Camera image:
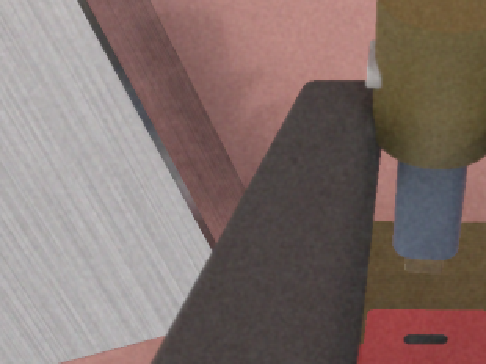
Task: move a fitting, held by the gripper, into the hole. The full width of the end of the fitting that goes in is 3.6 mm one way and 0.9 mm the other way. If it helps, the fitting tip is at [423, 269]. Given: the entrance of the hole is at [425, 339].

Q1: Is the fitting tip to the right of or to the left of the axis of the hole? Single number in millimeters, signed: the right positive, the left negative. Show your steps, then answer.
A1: Tip at [423, 269], hole at [425, 339]
Gap along the axis ≈ 5.4 mm
Pushed straight in, it lands at [424, 313]
Its miss has a component of 0.7 px to the left
Scale that way ≈ 10.3 px/mm
Offset = 0.7 / 10.3 = 0.1 mm
Answer: -0.1
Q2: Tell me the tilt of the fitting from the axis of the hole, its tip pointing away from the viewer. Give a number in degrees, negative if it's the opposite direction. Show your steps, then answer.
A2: If it were straight, the fitting would be seen about 53° from end-on
It's seen about 41° from end-on
Its tail end leans 53 - 41 = 12° toward the viewer, so its tip points away from the viewer
Answer: 12
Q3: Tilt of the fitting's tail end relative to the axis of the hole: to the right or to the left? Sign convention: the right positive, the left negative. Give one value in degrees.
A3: 4
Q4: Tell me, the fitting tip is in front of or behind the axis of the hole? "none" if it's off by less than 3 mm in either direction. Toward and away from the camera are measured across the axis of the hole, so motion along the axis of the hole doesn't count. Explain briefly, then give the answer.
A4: Tip at [423, 269], hole at [425, 339]
Gap along the axis ≈ 5.4 mm
Pushed straight in, it lands at [424, 313]
Its miss has a component of 25.3 px away from the viewer
Scale that way ≈ 6.6 px/mm
Offset = 25.3 / 6.6 = 3.8 mm
Answer: Behind
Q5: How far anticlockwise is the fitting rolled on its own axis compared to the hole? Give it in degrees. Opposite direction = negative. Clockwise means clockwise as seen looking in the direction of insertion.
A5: 0
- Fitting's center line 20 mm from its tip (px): [436, 115]
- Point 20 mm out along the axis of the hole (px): [421, 161]
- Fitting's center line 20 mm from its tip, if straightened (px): [418, 86]
